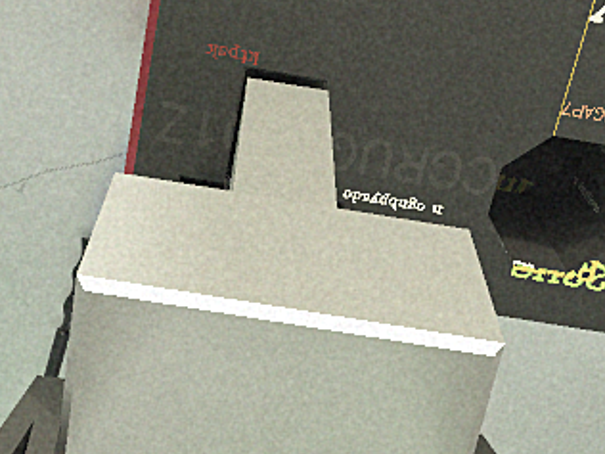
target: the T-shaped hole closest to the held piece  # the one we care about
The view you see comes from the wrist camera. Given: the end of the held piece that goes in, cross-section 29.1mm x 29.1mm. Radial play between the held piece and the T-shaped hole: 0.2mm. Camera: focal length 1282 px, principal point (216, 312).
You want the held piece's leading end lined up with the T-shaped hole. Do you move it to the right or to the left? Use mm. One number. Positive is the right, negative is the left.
-0.6
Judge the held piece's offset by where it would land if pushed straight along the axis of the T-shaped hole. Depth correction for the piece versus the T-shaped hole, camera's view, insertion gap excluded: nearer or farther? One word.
farther
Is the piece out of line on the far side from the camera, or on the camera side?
On the camera side, 1.6 mm.
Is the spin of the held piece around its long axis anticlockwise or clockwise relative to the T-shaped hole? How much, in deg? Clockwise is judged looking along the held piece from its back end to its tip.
Anticlockwise, 2 deg
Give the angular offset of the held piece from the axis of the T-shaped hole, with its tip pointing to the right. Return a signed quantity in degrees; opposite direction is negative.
3
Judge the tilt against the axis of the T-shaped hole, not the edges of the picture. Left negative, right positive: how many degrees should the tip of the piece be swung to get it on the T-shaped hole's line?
-3°
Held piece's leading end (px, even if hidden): (273, 165)
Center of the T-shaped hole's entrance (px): (268, 156)
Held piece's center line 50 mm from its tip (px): (266, 289)
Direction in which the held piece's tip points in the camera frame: [0.06, -0.44, 0.90]
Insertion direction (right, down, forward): [0.00, -0.43, 0.90]
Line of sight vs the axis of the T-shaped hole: 19 deg
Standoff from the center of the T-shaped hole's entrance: 9.6 mm
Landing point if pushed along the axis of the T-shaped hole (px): (270, 147)
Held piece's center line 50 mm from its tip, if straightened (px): (288, 288)
